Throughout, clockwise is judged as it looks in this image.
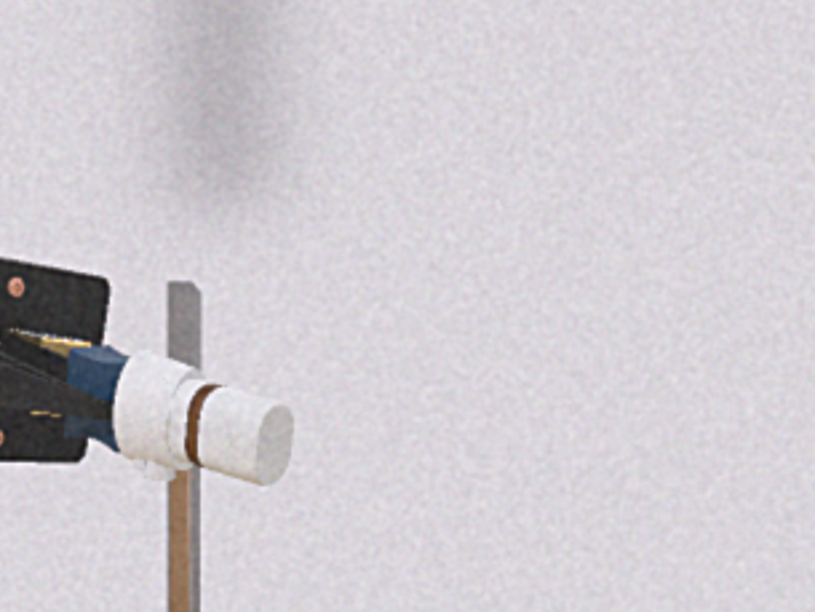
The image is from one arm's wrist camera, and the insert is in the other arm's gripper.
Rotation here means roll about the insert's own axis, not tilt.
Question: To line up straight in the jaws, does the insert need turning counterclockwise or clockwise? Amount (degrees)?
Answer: Clockwise, 8 deg

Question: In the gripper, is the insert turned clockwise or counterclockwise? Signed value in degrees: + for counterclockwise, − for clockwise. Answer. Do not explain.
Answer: 8
